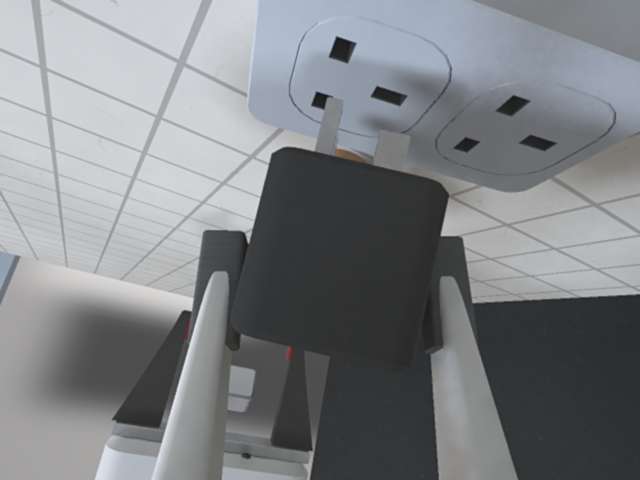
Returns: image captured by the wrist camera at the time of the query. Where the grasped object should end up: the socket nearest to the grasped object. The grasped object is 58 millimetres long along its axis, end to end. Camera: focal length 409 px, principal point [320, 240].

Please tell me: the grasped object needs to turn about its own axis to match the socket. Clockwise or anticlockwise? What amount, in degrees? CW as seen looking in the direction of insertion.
10° clockwise
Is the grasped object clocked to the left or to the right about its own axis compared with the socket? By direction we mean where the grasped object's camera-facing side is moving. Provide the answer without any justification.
Left
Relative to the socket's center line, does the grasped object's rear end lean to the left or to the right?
Left
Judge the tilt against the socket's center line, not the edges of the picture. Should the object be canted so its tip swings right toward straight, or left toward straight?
Left
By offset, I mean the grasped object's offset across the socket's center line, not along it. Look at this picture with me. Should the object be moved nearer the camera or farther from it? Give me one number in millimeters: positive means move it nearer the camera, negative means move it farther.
+1.0 mm
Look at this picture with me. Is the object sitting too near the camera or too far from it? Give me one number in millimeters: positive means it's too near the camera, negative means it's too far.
-1.0 mm
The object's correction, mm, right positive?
-3.0 mm
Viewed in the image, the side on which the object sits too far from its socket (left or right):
Right
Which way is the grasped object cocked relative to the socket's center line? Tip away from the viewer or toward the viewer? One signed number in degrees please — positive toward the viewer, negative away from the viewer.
13
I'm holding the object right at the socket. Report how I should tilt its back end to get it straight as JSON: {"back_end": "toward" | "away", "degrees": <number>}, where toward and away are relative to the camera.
{"back_end": "toward", "degrees": 13}
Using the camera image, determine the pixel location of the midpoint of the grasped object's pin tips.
[367, 127]
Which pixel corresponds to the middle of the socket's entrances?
[363, 88]
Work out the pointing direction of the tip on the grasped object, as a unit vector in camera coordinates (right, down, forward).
[0.23, -0.97, 0.08]
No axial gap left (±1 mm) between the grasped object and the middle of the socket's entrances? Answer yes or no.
No
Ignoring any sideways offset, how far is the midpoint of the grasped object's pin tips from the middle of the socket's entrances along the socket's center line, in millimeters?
11.6 mm
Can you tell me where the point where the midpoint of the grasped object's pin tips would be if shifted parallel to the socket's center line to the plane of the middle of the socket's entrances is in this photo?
[373, 92]
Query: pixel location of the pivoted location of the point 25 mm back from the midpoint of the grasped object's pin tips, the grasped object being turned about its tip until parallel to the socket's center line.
[354, 212]
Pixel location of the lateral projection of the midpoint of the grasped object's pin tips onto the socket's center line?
[357, 123]
